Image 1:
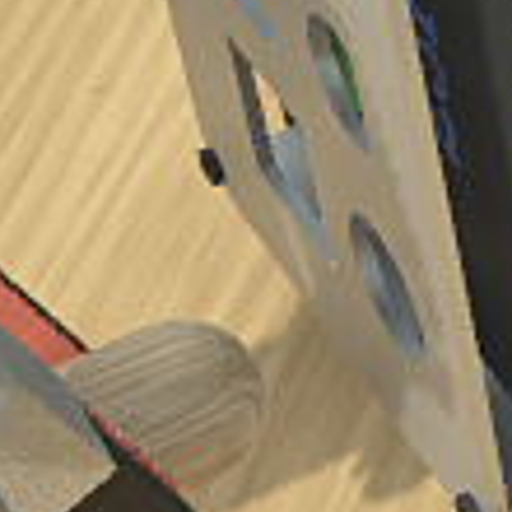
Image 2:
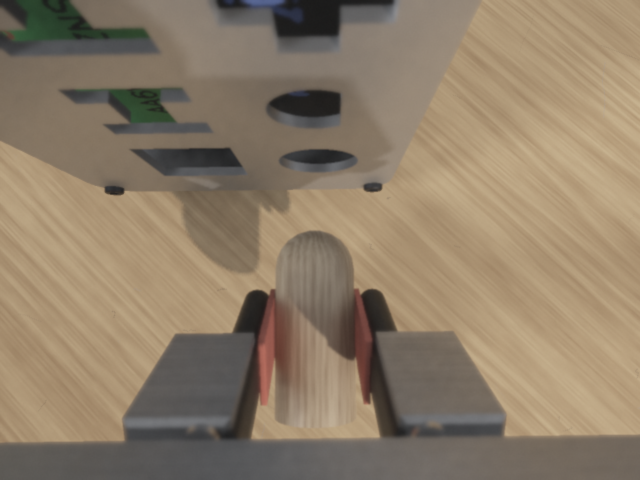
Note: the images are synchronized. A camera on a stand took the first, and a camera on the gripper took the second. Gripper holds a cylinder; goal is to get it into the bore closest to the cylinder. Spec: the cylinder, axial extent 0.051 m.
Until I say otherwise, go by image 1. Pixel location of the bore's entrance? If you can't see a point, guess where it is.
(386, 289)
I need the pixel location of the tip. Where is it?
(256, 368)
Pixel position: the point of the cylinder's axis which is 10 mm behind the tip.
(186, 400)
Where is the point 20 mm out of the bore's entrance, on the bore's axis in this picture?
(249, 351)
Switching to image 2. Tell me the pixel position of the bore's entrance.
(318, 161)
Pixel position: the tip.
(314, 231)
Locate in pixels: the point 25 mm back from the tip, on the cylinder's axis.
(315, 319)
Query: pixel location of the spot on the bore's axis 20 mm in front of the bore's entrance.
(318, 231)
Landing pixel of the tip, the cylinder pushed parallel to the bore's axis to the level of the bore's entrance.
(314, 166)
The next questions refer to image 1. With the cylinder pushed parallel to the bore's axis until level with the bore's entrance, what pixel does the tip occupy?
(388, 309)
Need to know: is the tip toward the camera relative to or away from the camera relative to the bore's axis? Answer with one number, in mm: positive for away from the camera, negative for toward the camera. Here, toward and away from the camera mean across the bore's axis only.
4.2
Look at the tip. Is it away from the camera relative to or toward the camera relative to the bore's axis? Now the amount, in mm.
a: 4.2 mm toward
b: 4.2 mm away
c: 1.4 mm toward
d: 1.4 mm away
b
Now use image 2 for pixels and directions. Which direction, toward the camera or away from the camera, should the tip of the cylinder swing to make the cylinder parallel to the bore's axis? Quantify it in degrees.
0°
